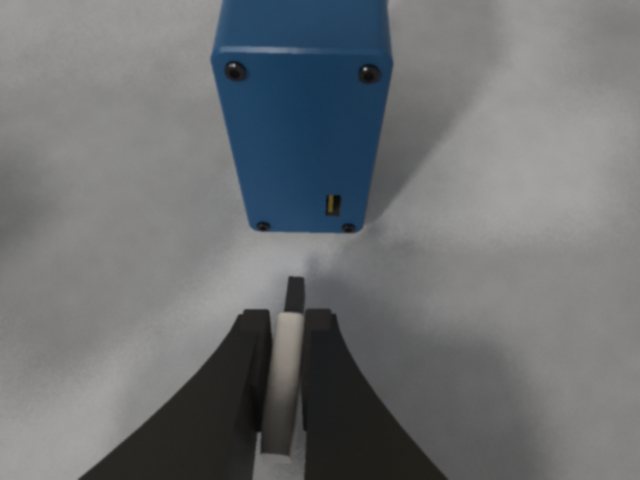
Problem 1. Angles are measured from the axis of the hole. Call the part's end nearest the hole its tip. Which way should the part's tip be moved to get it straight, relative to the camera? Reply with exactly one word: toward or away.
toward
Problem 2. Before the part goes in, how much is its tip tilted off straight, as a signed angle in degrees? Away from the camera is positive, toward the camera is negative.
+3.6°
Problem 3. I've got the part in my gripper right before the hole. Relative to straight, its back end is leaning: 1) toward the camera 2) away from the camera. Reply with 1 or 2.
1
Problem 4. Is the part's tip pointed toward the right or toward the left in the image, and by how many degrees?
Toward the right, 3.7°
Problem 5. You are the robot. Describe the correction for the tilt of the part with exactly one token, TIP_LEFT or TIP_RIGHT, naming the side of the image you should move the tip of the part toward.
TIP_LEFT
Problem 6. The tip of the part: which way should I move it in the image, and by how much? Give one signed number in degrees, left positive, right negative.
3.7°
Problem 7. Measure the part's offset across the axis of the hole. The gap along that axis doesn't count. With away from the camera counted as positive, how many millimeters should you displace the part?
2 mm
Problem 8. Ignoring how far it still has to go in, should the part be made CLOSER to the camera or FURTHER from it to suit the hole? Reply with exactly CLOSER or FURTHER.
FURTHER
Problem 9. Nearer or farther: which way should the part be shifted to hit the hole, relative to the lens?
Farther
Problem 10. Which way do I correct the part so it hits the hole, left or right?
right
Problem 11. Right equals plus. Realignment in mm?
11 mm
